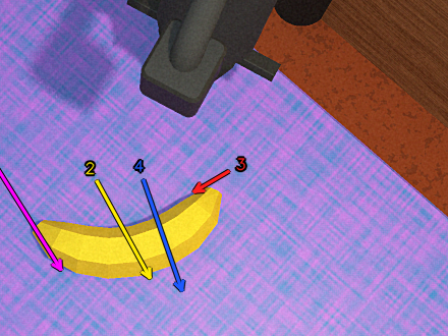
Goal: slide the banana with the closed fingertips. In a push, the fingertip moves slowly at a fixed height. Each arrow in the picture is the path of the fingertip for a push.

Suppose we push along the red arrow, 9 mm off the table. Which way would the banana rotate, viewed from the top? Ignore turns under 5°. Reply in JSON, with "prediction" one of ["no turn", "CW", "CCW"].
{"prediction": "no turn"}
